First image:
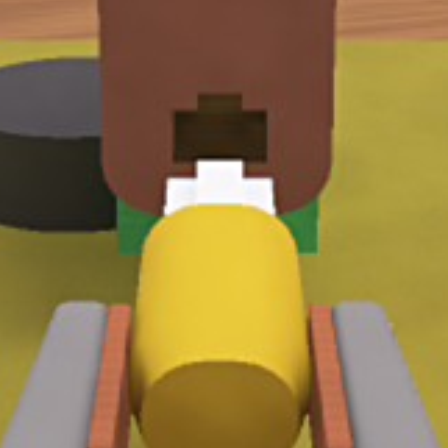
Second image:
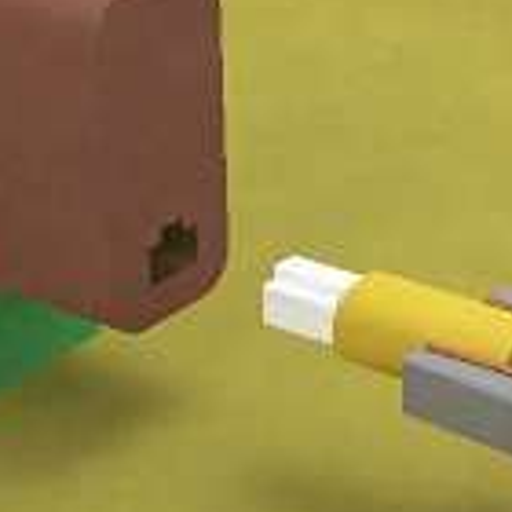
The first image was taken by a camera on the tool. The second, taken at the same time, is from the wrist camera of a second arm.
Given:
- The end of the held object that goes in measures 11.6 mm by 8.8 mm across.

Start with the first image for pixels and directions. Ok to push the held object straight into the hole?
Yes. It's lined up and straight, so push it straight in.
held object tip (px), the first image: (219, 205)
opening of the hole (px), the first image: (219, 136)
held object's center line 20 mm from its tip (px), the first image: (219, 283)
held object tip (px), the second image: (283, 290)
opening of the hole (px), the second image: (173, 255)
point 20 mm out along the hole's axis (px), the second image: (269, 285)
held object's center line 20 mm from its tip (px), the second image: (385, 323)
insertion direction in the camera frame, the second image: [-0.89, -0.27, 0.37]
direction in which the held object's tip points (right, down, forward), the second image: [-0.89, -0.27, 0.37]
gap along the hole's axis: 23 mm
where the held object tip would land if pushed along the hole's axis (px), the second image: (173, 255)
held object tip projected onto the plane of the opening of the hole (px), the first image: (219, 136)
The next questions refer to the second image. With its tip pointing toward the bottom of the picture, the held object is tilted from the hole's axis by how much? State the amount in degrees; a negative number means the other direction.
0
